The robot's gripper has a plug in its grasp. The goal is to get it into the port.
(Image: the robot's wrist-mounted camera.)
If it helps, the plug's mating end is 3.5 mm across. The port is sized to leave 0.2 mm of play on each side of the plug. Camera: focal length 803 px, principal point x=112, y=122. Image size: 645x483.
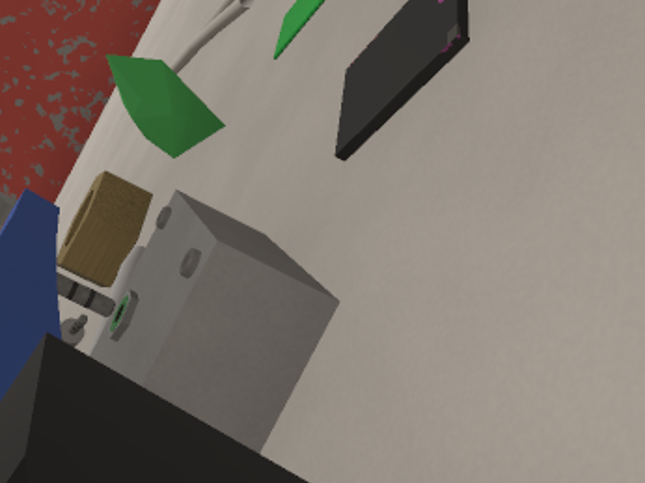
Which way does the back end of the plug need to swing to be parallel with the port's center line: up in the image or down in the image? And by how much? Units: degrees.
0°

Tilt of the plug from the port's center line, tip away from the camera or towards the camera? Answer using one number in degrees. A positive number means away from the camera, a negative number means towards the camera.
0

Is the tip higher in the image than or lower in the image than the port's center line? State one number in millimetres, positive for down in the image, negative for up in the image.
0

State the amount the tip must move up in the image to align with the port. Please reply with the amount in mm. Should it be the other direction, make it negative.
0
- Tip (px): x=112, y=309
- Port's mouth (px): x=119, y=313
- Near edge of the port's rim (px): x=121, y=314
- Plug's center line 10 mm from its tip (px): x=63, y=286
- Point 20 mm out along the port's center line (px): x=20, y=265
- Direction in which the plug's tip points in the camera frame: [0.89, 0.45, 0.08]
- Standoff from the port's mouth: 1 mm
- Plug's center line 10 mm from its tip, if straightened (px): x=63, y=285
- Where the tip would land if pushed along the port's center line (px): x=119, y=313
